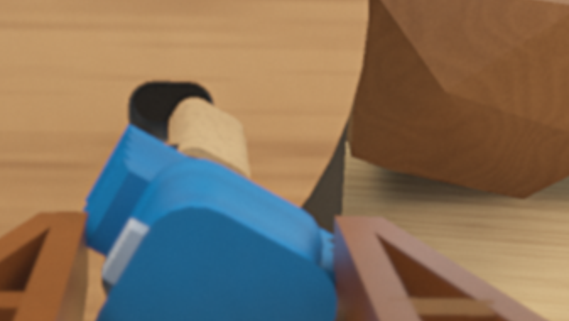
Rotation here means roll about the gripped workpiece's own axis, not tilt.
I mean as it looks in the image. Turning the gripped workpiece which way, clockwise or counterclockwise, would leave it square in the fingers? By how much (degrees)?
28.6° counterclockwise
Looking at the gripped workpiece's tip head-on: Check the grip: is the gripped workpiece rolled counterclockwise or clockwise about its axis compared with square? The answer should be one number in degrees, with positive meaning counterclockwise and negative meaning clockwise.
28.6
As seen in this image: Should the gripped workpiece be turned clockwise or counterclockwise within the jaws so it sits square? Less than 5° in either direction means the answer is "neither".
counterclockwise
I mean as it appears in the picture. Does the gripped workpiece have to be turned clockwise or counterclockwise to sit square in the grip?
counterclockwise
